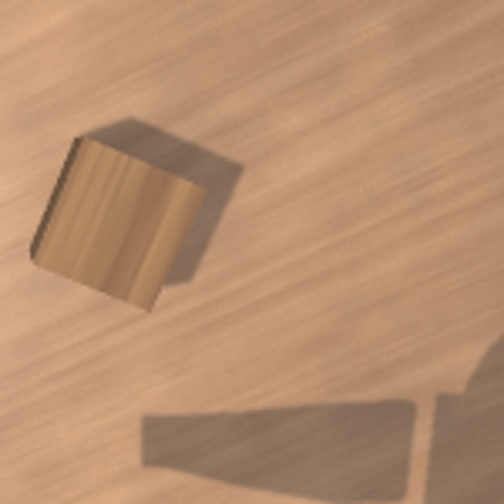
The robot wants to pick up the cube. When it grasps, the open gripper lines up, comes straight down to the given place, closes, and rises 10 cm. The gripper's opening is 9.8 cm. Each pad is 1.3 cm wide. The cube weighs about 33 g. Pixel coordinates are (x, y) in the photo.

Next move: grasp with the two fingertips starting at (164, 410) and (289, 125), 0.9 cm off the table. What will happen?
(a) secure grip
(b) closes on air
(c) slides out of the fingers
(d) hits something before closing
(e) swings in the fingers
b
